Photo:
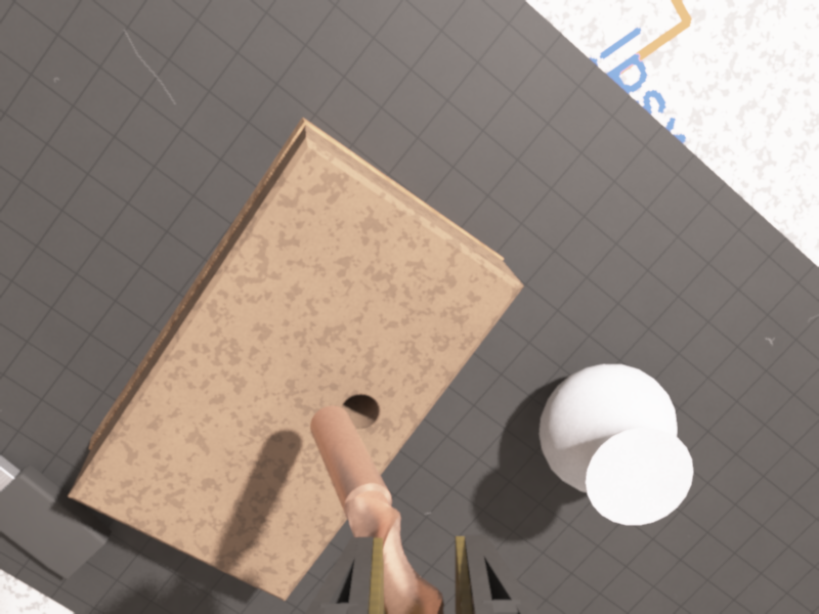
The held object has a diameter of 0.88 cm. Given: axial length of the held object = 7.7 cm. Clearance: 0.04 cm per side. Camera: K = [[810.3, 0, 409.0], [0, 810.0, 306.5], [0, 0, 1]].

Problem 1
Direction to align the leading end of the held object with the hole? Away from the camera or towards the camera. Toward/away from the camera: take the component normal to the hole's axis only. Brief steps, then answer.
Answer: Leading end at (329, 422), hole at (359, 412)
Gap along the axis ≈ 20.5 mm
Pushed straight in, it lands at (326, 383)
Its miss has a component of 32.7 px towards the camera
Scale that way ≈ 3.72 px/mm
Offset = 32.7 / 3.72 = 8.8 mm
So: Away
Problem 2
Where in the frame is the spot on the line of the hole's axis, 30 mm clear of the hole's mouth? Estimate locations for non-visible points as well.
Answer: (369, 476)
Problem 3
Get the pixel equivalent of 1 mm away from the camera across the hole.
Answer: 3.7
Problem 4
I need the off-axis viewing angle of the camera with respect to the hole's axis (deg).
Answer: 27
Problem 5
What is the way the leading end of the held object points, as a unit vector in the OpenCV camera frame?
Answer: [-0.30, -0.31, 0.90]
